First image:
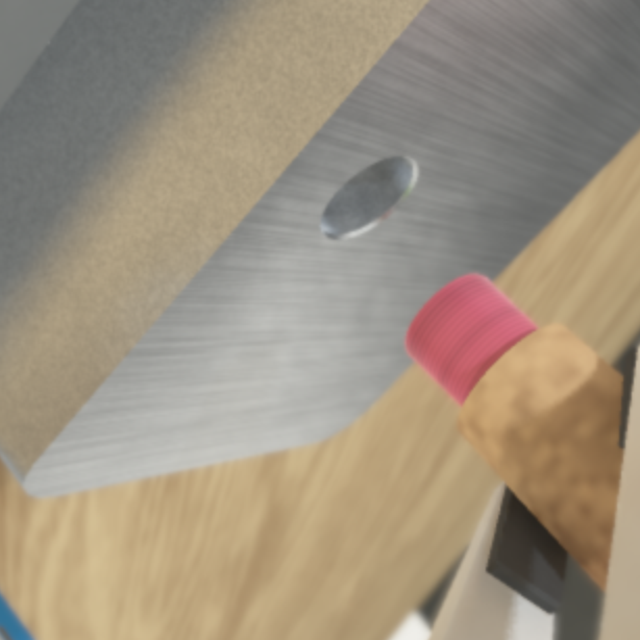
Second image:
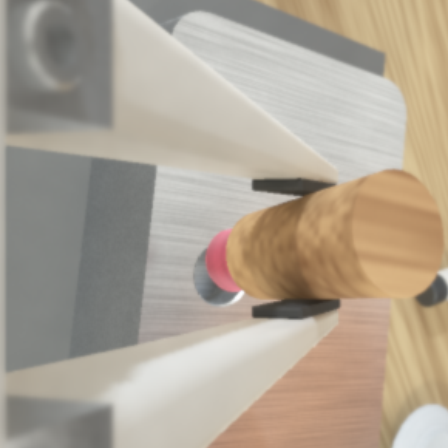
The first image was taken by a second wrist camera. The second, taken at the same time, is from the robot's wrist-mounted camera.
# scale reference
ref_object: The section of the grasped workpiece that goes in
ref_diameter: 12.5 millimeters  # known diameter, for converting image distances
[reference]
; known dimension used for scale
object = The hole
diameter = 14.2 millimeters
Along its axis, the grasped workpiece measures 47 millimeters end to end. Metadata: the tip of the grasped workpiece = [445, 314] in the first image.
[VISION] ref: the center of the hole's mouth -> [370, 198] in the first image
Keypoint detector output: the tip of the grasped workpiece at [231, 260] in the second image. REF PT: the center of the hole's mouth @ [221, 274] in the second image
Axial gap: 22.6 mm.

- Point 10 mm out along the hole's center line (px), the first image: [417, 255]
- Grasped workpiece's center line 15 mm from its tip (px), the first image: [536, 402]
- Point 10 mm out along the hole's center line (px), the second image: [247, 276]
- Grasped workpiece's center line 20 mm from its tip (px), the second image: [292, 250]
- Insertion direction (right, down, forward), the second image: [-0.70, -0.01, 0.71]
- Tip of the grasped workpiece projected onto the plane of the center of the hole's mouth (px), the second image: [173, 257]
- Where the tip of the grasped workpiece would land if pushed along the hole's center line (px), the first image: [324, 169]
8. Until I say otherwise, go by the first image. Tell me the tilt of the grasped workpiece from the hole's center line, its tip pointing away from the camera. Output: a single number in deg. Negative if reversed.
+5
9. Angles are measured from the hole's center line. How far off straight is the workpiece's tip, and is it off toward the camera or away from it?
5°, away from the camera
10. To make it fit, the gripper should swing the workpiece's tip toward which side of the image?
Right
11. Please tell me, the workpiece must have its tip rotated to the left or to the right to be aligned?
To the right.
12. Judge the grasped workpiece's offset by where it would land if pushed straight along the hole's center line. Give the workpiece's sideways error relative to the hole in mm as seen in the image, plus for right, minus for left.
-2.0 mm
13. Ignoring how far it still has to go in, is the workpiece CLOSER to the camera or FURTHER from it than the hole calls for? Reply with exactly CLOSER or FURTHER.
CLOSER
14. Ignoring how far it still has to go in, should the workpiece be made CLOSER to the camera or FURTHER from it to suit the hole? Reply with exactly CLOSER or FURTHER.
FURTHER
